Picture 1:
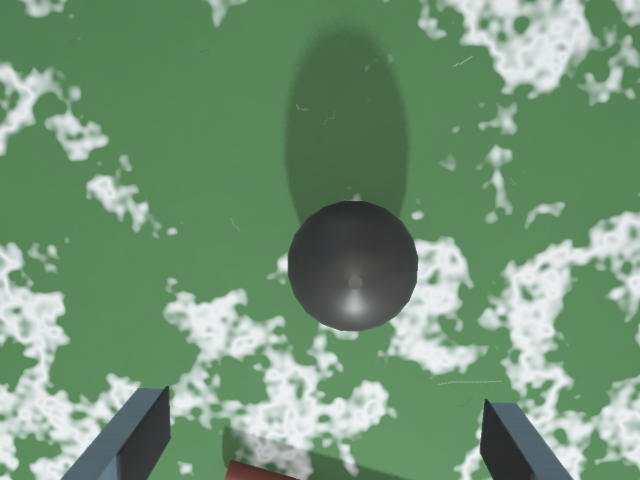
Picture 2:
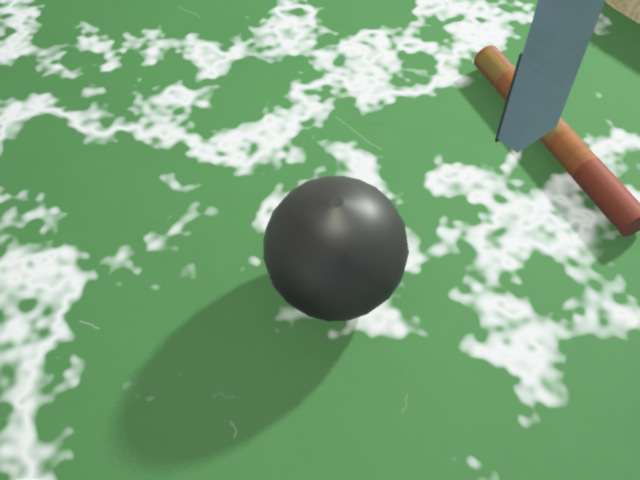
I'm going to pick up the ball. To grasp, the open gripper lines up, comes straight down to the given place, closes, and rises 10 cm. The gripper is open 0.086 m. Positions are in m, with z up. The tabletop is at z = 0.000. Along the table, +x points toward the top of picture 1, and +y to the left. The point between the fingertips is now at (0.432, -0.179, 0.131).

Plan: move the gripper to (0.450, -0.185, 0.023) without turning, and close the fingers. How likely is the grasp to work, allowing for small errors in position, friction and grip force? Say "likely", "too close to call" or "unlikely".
likely
